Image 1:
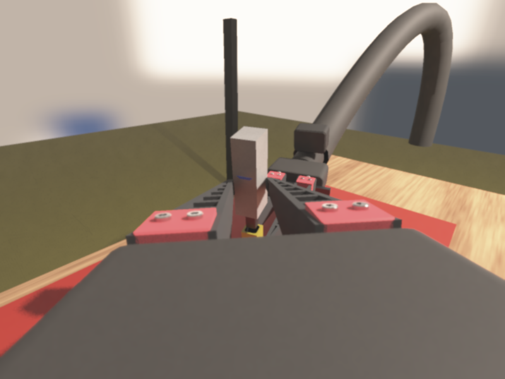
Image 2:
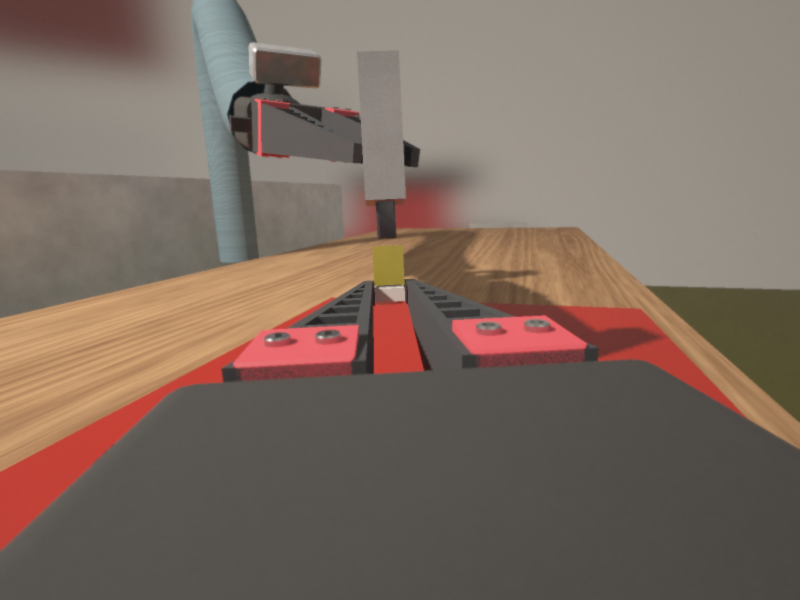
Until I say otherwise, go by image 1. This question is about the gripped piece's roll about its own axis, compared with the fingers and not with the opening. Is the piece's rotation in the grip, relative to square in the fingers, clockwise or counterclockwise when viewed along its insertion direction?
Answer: Clockwise

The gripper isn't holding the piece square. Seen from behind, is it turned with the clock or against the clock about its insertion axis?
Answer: It's turned with the clock.
